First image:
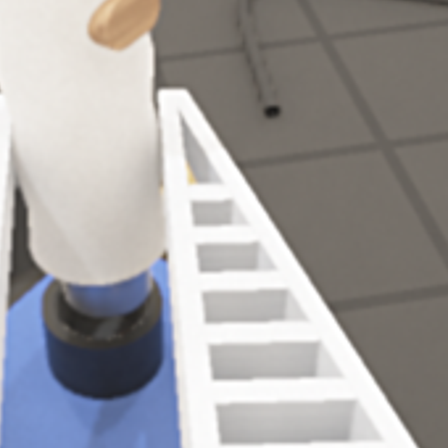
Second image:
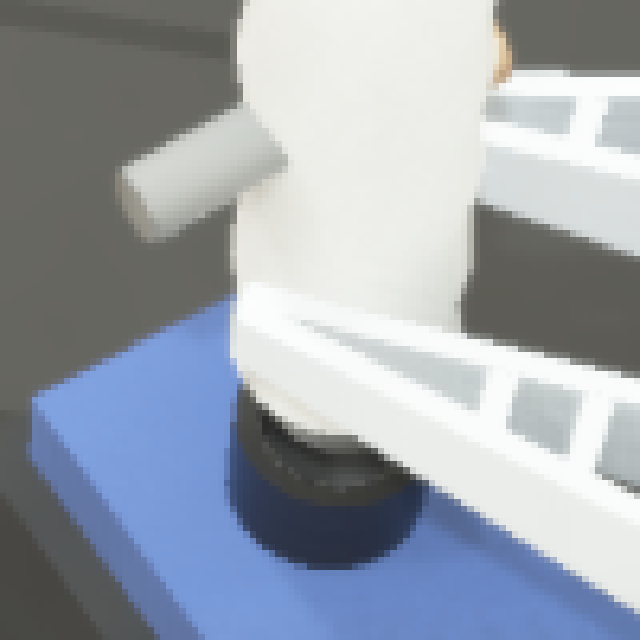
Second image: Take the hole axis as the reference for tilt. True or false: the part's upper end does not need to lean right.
false
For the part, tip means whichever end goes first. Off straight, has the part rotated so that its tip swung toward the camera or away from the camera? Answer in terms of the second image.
Away from the camera
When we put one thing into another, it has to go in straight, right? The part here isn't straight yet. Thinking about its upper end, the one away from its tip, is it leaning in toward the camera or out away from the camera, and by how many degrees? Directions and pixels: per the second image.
In toward the camera, 3 degrees.
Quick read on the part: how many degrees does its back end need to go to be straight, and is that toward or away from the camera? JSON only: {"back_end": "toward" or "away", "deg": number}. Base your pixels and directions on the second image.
{"back_end": "away", "deg": 3}
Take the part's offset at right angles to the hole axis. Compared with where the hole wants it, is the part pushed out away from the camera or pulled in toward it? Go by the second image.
Pushed out
